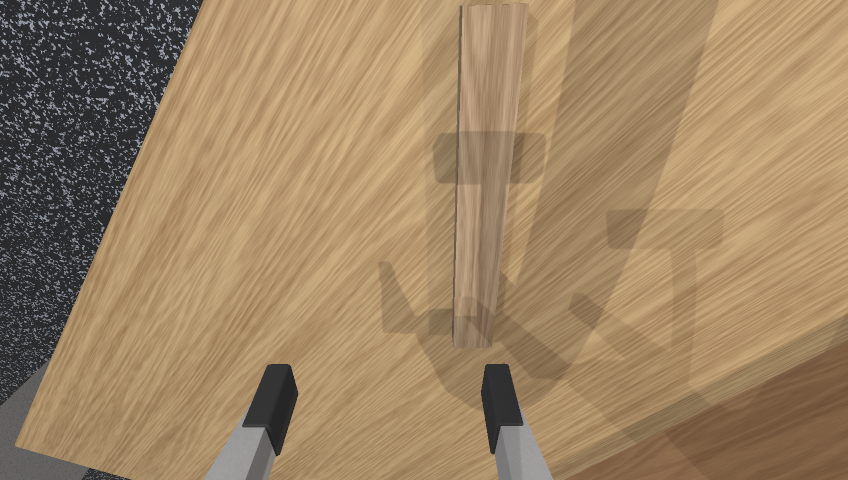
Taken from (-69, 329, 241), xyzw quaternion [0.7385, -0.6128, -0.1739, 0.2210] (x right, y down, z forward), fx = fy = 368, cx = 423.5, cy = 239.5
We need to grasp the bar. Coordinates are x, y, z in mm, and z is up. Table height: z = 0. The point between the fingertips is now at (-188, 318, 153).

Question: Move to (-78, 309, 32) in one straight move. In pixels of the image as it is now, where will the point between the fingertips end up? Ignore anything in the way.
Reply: (453, 34)

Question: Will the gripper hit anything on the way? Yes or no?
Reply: No

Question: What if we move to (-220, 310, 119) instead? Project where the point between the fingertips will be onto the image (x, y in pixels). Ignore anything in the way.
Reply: (401, 363)

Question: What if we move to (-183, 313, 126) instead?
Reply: (406, 321)
